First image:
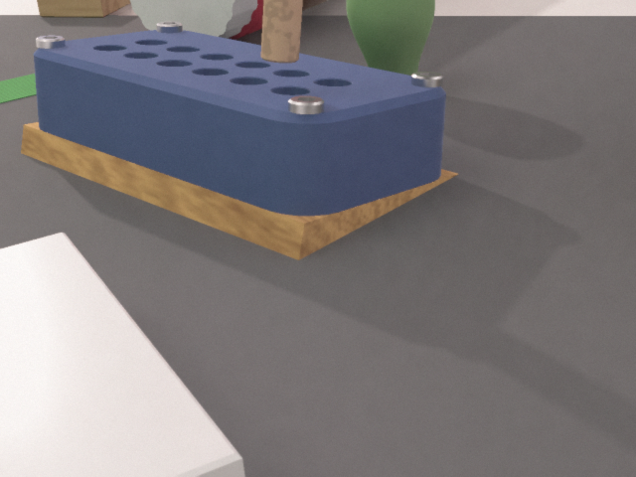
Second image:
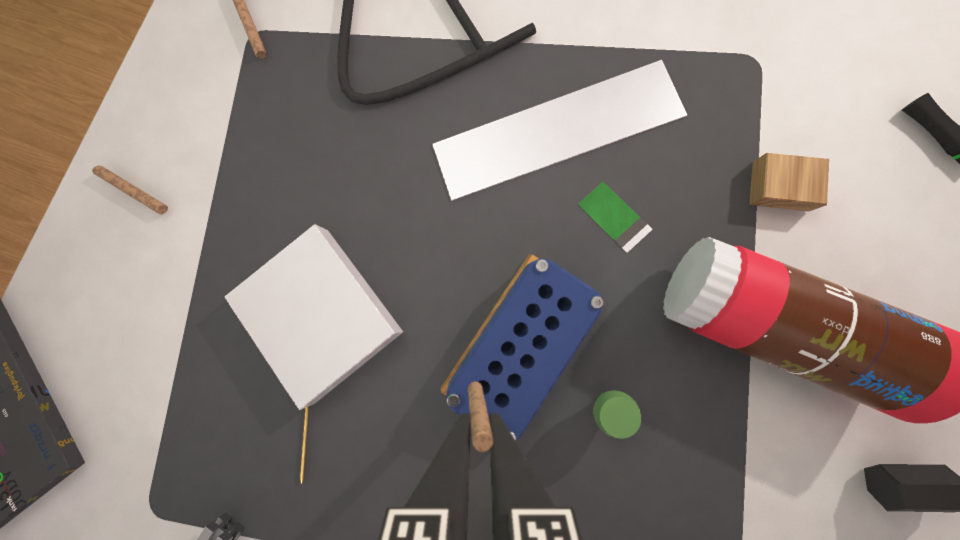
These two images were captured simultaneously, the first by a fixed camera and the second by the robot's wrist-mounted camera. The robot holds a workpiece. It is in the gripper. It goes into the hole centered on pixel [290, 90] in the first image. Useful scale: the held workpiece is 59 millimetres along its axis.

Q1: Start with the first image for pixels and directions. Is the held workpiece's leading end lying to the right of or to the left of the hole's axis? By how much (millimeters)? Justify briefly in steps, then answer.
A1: Leading end at [279, 60], hole at [290, 90]
Gap along the axis ≈ 6.7 mm
Pushed straight in, it lands at [279, 94]
Its miss has a component of 11.4 px left
Scale that way ≈ 5.14 px/mm
Offset = 11.4 / 5.14 = 2.2 mm
Answer: 2.2 mm left

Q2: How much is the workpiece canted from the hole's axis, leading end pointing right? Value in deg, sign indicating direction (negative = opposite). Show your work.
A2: Leading end at [279, 60]
10 mm back along its center line: [282, 6]
If it were straight, that would be at [280, 6]
The difference has a component of 2.8 px right
At about 5.34 px/mm, that's 2.8 / 5.34 = 0.5 mm
Its tail end leans asin(0.5 / 10) = 3° that way, so its leading end points left
Answer: -3

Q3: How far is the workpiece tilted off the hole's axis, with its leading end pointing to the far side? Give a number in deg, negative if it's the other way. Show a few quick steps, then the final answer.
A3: If it were straight, the workpiece would be seen about 79° from end-on
It's seen about 81° from end-on
Its tail end leans 81 - 79 = 2° to the far side, so its leading end points to the near side
Answer: -2

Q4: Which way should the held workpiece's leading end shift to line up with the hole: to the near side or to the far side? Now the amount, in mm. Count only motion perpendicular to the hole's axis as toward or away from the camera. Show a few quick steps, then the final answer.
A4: The first image: leading end at [279, 60], hole at [290, 90]
The second image: leading end at [475, 388], hole at [482, 387]
Let g be the gap along the axis, d the offset away from the first image's camera, and s the offset to the right in the first image
s ≈ -2.2 mm
In the first image it looks 5.7 mm out along the axis: 0.98 g + 0.21 d = 5.7
In the second image it looks -3.9 mm across the axis (right is positive): 1.0 d + 0.08 s = -3.9
Solving: g = 6.6 mm, d = -3.7 mm
Answer: 3.7 mm to the far side
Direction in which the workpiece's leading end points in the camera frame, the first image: [-0.07, 0.94, 0.33]
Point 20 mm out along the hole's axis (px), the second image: [484, 399]
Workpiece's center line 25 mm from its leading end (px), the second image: [477, 406]
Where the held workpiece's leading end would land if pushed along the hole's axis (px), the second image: [474, 385]

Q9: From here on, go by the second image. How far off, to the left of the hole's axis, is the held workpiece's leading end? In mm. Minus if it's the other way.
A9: +4.1
